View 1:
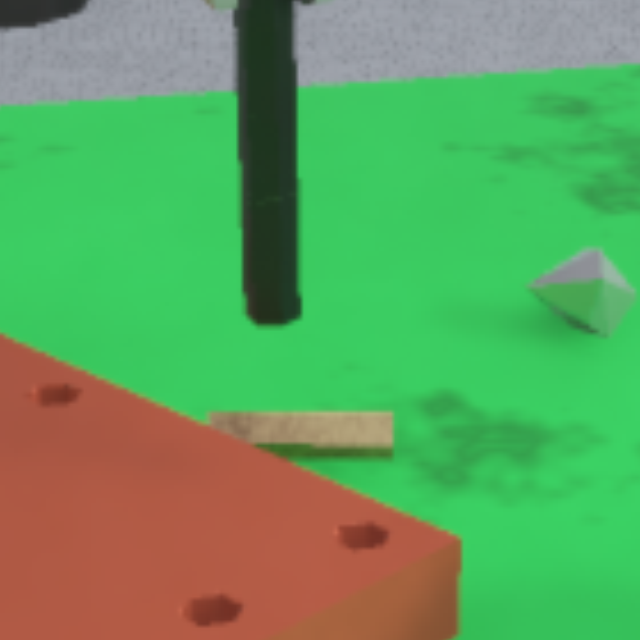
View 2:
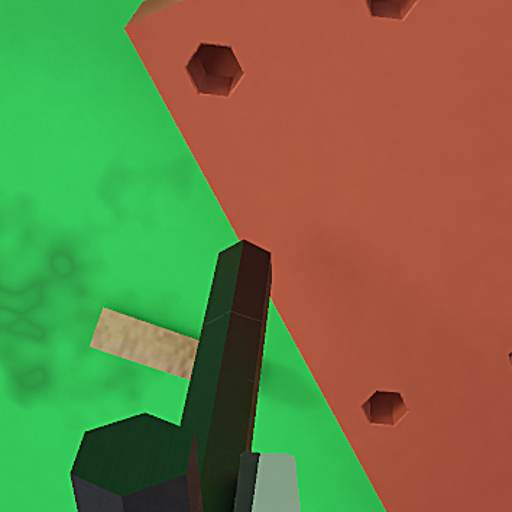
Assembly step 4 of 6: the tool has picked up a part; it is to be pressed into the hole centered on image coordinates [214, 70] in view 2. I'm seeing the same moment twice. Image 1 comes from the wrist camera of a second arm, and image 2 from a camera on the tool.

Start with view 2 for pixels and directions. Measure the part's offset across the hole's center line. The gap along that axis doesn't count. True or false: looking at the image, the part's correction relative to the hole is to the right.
False

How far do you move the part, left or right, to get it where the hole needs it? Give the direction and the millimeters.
11 mm left

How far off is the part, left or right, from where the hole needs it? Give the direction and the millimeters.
11 mm right

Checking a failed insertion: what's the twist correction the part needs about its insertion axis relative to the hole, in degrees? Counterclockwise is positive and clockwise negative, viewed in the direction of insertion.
23°

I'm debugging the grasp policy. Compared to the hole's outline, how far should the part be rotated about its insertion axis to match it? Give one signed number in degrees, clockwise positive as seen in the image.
-23°

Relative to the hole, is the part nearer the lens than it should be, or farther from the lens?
Farther

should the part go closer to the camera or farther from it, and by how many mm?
closer to the camera, 17 mm

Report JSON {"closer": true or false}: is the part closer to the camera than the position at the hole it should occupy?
{"closer": false}
